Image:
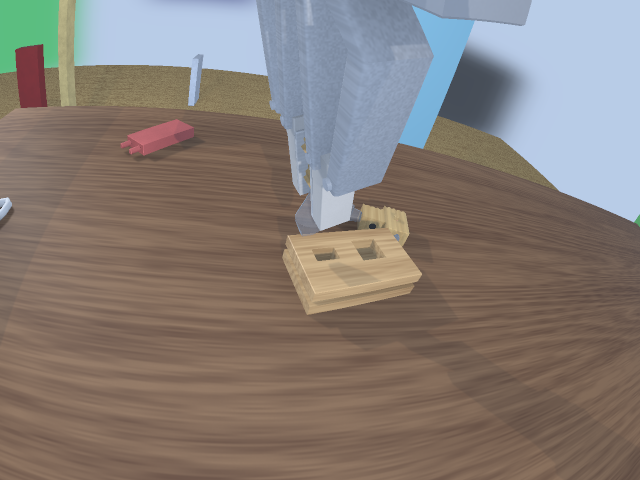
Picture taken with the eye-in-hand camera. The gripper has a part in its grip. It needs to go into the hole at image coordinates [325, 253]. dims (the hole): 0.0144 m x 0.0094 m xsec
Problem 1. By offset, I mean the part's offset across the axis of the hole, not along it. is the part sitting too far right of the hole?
no
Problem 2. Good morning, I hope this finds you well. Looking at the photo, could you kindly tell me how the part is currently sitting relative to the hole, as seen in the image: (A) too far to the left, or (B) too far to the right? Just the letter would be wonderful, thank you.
A
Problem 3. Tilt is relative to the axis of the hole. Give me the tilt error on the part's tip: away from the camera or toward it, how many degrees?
Away from the camera, 5°
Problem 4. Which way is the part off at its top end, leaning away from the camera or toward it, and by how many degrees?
Toward the camera, 5°
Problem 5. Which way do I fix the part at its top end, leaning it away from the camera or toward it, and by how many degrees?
Away from the camera, 5°
